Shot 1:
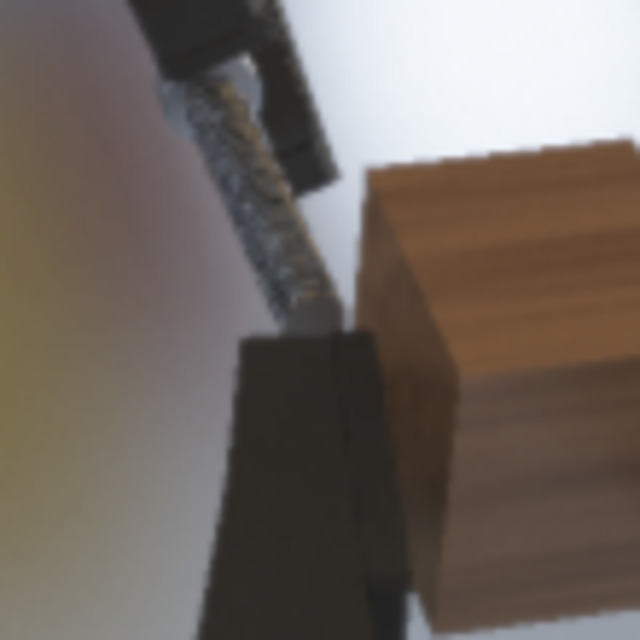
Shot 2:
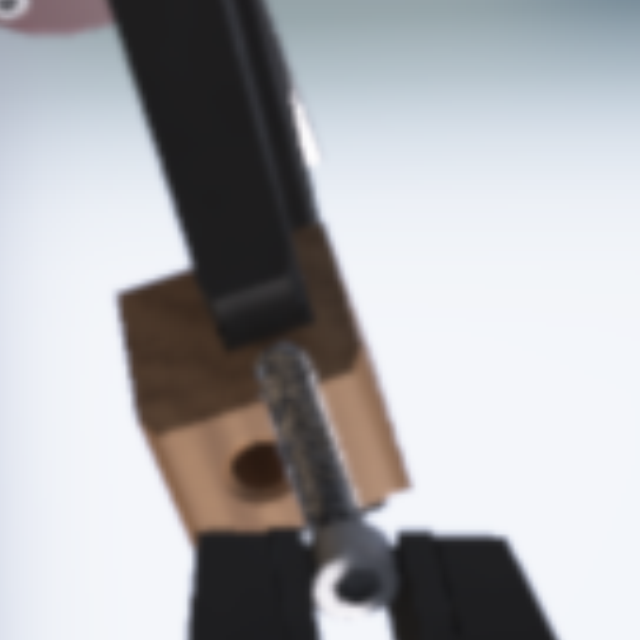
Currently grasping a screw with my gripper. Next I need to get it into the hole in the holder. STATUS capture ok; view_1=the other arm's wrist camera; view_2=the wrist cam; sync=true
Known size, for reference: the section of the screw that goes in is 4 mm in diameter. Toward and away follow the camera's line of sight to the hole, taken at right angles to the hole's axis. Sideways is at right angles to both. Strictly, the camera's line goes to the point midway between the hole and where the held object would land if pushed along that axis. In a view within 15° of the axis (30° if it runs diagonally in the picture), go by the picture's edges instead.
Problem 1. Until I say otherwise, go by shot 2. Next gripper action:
Tilt the screw's back end 3° left, pivoting on its tip. Shift the screw 3.1 mm left and 9.6 mm away from the camera. Then push it straight in.
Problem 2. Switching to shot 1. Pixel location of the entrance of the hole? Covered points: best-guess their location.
(482, 247)
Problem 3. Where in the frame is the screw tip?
(314, 323)
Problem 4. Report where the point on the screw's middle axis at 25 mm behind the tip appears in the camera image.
(202, 77)
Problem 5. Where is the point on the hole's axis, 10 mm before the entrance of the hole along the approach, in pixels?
(428, 137)
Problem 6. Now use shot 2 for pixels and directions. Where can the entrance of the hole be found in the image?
(262, 471)
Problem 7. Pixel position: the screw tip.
(280, 365)
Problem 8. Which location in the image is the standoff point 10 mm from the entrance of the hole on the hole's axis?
(282, 558)
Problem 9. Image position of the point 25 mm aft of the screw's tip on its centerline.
(355, 584)
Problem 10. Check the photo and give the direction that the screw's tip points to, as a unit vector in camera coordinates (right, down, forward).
[-0.08, -0.52, 0.85]
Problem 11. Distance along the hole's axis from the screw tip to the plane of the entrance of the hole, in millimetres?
0.2 mm
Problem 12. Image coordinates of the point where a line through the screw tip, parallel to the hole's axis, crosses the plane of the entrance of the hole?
(280, 363)
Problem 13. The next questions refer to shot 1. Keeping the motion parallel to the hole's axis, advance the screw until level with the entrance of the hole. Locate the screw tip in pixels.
(315, 326)
